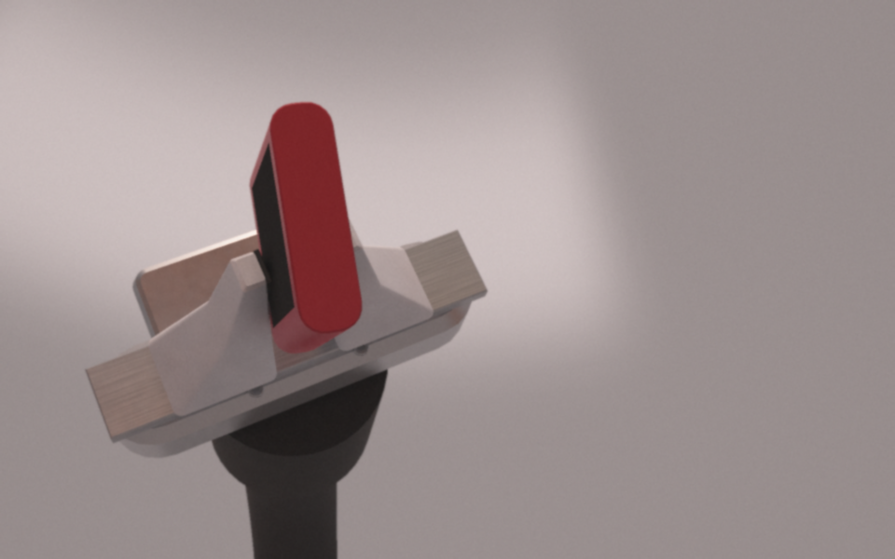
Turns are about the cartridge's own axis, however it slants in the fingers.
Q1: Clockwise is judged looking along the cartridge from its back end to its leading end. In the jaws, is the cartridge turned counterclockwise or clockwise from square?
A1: Counterclockwise

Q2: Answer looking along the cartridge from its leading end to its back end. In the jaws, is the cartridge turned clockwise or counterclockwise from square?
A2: Clockwise
